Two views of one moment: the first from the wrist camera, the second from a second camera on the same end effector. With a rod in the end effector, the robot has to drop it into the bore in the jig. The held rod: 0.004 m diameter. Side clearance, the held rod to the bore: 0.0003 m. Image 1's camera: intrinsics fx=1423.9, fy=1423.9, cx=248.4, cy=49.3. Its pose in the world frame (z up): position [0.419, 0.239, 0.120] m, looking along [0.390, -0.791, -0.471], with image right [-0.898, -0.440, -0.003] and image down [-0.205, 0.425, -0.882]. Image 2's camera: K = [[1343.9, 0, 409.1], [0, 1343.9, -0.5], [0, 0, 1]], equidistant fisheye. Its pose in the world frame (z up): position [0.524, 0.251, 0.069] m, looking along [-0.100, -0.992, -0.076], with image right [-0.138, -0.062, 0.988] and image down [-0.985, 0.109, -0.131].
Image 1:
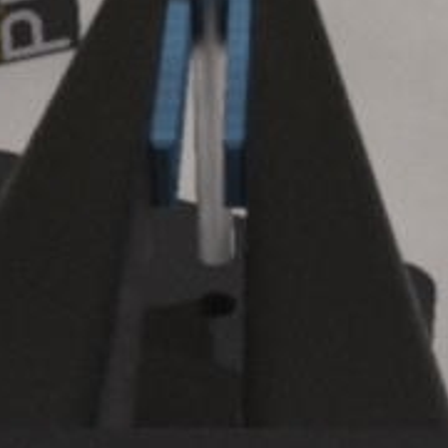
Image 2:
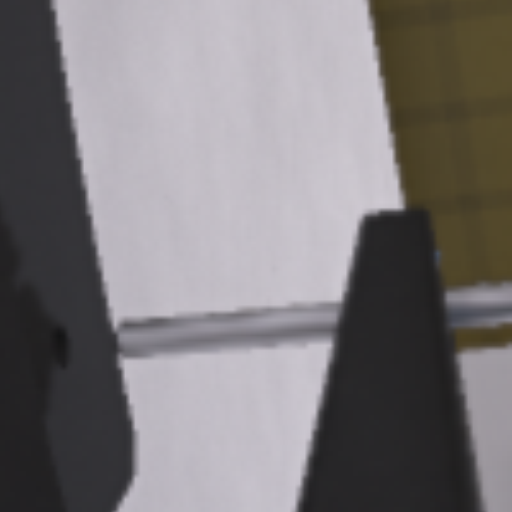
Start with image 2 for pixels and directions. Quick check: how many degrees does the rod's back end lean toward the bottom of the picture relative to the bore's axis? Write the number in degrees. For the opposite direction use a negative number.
0.0
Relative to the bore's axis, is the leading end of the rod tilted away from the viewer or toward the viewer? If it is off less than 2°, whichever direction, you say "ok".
ok
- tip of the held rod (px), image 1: [215, 258]
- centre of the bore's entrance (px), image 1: [216, 304]
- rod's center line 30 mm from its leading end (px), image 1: [210, 21]
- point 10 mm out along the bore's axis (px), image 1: [215, 232]
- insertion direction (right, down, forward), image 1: [0.00, 0.88, 0.47]
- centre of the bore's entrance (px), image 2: [61, 346]
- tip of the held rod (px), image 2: [118, 340]
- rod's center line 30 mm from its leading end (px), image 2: [405, 314]
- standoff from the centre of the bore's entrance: 0.0063 m
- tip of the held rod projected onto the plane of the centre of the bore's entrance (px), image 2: [62, 344]
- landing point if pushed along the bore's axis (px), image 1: [216, 303]
